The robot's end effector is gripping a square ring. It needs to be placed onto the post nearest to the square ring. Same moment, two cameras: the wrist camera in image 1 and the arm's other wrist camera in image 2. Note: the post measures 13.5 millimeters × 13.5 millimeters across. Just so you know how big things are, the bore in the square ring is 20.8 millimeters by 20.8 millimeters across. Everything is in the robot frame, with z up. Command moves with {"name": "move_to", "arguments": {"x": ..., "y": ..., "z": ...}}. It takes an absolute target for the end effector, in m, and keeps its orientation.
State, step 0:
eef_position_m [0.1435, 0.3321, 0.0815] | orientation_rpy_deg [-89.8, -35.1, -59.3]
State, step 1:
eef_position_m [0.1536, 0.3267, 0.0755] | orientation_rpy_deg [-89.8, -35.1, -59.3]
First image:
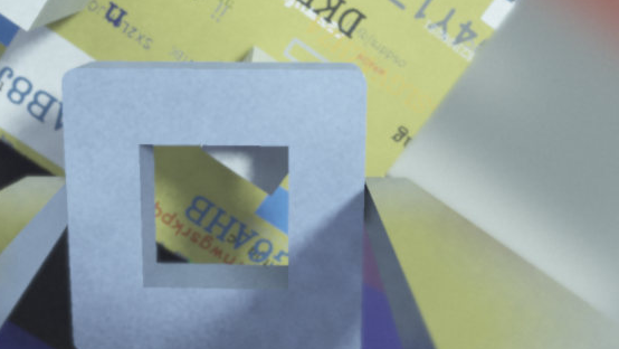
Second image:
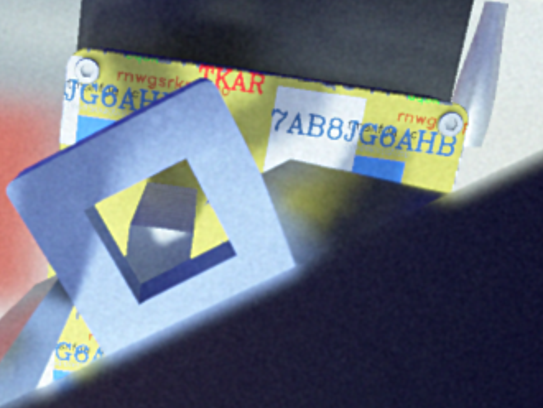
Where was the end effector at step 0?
[0.1435, 0.3321, 0.0815]
